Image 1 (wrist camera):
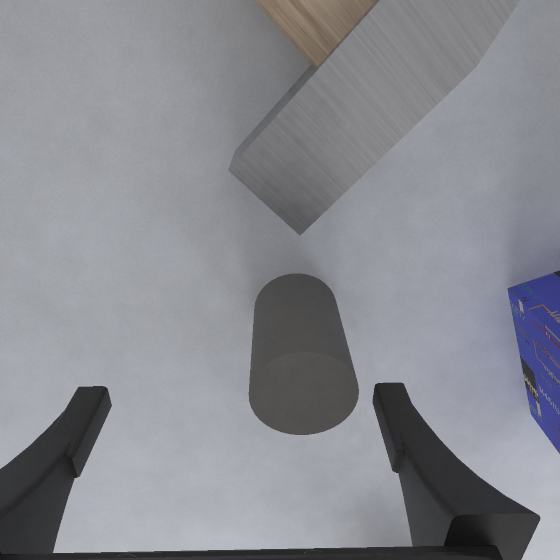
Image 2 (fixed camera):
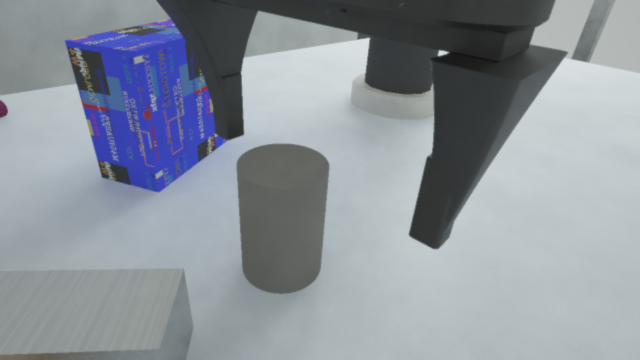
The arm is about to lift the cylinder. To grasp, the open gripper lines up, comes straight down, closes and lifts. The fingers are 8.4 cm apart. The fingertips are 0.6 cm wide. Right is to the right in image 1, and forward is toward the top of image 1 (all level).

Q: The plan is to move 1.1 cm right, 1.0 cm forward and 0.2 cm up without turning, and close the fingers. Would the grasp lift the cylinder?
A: No.

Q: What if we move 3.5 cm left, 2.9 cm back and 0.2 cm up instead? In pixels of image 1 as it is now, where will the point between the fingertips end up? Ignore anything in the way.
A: [146, 462]

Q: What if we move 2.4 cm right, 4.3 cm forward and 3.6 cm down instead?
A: [313, 226]

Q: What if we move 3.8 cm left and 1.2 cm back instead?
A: [128, 422]
